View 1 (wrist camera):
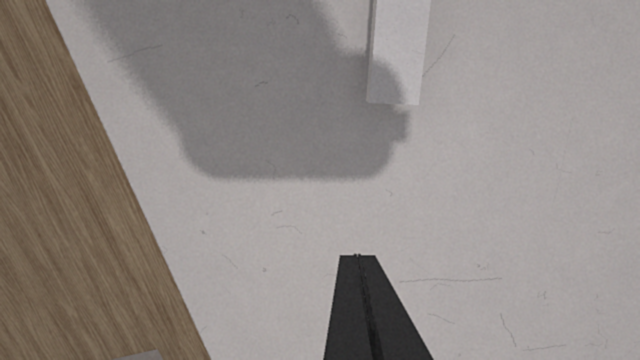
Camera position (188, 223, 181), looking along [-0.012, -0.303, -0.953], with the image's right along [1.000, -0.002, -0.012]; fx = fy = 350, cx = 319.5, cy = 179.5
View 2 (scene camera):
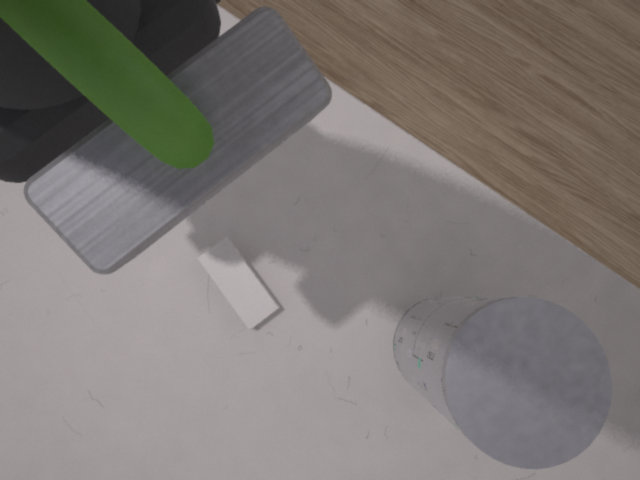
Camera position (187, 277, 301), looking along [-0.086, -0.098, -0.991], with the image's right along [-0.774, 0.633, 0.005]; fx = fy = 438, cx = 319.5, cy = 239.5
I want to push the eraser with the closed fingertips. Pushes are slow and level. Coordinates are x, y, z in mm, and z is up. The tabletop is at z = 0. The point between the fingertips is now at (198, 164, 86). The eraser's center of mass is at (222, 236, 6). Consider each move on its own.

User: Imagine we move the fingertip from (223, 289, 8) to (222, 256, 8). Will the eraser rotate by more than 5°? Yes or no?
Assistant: No

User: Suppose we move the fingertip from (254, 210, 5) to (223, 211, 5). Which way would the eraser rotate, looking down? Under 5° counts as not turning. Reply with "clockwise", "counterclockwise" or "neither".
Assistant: clockwise

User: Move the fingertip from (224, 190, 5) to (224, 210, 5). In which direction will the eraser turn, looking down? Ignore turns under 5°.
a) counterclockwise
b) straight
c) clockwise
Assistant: b

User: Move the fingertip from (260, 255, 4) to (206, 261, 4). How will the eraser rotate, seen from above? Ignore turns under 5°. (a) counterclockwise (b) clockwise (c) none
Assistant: a

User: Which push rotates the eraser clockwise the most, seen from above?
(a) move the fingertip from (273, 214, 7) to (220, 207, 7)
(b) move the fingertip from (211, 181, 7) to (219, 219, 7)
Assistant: (a)

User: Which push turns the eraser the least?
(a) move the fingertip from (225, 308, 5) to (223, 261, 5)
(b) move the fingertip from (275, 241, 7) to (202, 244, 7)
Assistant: (a)

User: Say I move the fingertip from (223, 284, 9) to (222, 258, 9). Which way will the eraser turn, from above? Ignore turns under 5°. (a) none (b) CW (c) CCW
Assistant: a

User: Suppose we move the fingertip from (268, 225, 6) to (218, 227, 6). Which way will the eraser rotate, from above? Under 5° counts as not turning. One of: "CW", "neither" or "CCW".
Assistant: CW

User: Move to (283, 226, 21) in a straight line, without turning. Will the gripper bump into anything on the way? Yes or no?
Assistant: No

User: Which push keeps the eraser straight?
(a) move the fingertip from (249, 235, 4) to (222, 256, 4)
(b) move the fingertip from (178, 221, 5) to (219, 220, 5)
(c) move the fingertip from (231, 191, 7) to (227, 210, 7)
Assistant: (c)
